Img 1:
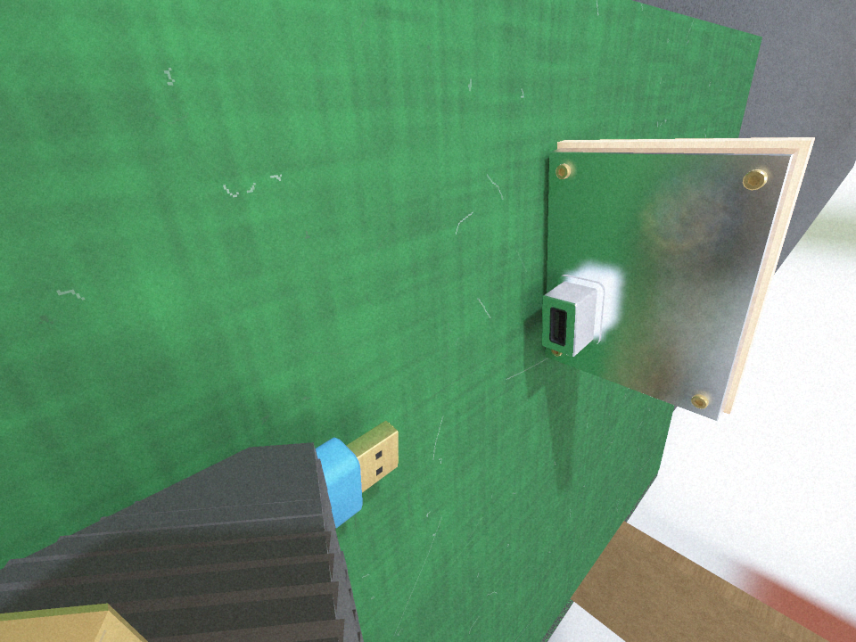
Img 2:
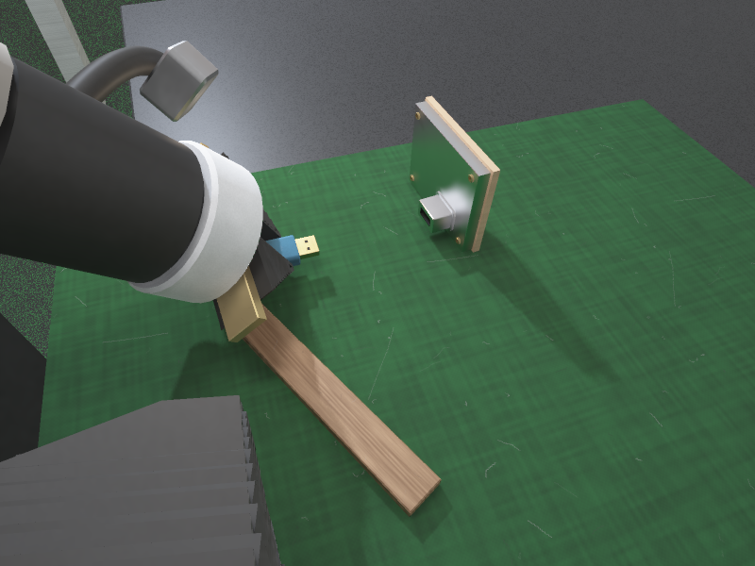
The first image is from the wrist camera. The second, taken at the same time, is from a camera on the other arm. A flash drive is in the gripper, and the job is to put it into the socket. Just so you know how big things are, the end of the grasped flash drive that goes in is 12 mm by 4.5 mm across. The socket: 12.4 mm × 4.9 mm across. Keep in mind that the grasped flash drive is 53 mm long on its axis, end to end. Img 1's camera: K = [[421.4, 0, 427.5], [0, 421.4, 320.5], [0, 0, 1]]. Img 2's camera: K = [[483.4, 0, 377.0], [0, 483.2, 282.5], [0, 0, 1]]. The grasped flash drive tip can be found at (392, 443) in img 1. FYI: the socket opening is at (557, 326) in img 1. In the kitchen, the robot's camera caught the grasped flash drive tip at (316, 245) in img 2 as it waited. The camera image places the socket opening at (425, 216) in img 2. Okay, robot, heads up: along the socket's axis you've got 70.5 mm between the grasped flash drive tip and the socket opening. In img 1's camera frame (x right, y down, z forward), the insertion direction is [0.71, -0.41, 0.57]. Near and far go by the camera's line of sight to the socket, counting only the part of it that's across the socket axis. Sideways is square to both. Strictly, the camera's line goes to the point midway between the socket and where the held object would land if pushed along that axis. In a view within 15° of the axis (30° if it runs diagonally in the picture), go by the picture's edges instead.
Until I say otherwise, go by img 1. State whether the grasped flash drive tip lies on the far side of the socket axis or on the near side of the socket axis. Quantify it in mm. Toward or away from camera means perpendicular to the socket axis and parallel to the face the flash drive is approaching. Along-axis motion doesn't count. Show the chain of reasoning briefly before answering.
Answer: Img 1: leading end at (392, 443), socket at (557, 326)
Img 2: leading end at (316, 245), socket at (425, 216)
Let g be the gap along the axis, d the offset away from img 1's camera, and s the offset downward in img 1
s ≈ -2.4 mm
In img 1 it looks 45.3 mm out along the axis: 0.66 g + 0.75 d + 0.01 s = 45.3
In img 2 it looks 65.9 mm out along the axis: 0.92 g - 0.01 d - 0.39 s = 65.9
Solving: g = 70.6 mm, d = -1.7 mm
Answer: near side, 1.7 mm

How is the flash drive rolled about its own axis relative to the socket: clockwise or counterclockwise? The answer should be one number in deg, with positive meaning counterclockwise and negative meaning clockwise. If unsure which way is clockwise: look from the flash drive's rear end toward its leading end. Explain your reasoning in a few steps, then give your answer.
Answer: Across its leading end, its midline runs from (386, 437) to (398, 449)
Matched to the socket, that would run from (386, 439) to (398, 448)
So it's rolled about 9° clockwise
Answer: -9

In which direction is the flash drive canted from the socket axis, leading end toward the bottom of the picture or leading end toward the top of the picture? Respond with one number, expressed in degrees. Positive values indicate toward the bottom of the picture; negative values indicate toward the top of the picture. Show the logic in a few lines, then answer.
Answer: Leading end at (392, 443)
10 mm back along its center line: (356, 467)
If it were straight, that would be at (357, 470)
The difference has a component of 2.1 px toward the top of the picture
At about 4.7 px/mm, that's 2.1 / 4.7 = 0.4 mm
Its rear end leans asin(0.4 / 10) = 2° that way, so its leading end points toward the bottom of the picture
Answer: 2
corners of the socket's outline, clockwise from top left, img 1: (551, 308), (565, 312), (564, 345), (550, 340)
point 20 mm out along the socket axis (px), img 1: (522, 354)
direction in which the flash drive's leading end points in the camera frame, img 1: [0.71, -0.35, 0.61]
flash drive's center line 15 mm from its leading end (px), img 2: (292, 250)
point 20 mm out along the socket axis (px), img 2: (396, 225)
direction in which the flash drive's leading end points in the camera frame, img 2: [0.95, -0.24, 0.22]
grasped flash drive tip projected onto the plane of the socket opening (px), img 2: (423, 214)
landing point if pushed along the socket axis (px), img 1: (556, 318)

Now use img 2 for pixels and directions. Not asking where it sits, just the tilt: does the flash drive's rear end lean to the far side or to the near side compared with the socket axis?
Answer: far side

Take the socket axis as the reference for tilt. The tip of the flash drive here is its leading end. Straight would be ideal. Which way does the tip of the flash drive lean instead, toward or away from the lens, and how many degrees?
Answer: Toward the lens, 3°
